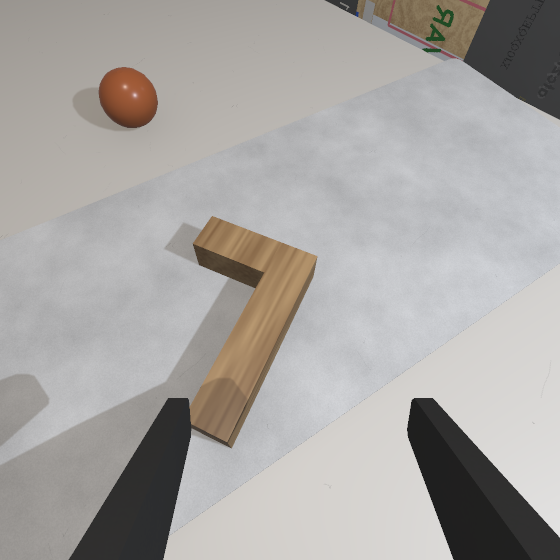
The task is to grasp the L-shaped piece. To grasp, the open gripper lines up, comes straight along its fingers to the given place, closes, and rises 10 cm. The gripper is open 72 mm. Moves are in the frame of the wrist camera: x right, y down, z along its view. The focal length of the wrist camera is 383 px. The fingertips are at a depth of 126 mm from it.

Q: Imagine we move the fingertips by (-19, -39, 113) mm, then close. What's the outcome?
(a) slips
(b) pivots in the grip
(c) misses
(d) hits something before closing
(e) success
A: e

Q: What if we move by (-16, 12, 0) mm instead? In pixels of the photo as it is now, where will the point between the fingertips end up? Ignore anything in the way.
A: (251, 451)

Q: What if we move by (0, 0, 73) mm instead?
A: (292, 365)

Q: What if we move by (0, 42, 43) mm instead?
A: (295, 476)

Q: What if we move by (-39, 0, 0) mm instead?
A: (181, 414)

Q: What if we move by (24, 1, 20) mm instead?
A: (361, 398)

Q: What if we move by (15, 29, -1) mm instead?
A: (347, 504)

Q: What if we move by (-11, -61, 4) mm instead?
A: (266, 229)

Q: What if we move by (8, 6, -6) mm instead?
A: (325, 440)
